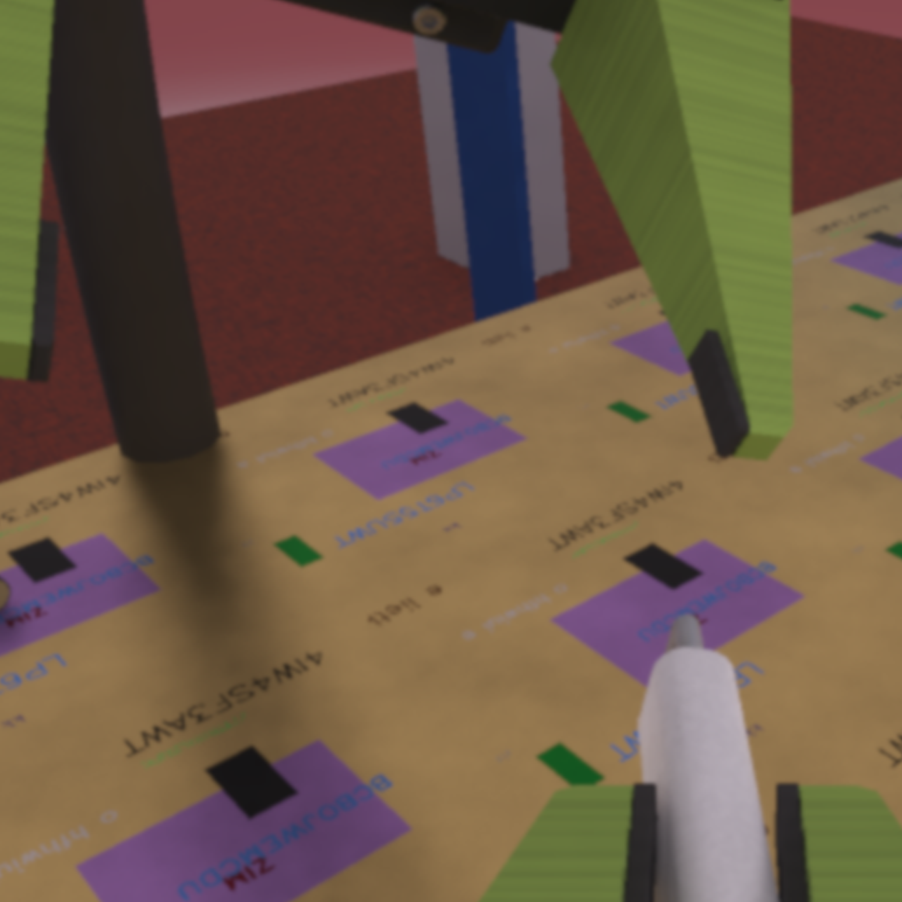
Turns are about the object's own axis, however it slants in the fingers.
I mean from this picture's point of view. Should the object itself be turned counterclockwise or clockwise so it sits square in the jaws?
Counterclockwise
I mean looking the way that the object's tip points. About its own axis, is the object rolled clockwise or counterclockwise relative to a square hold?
Clockwise
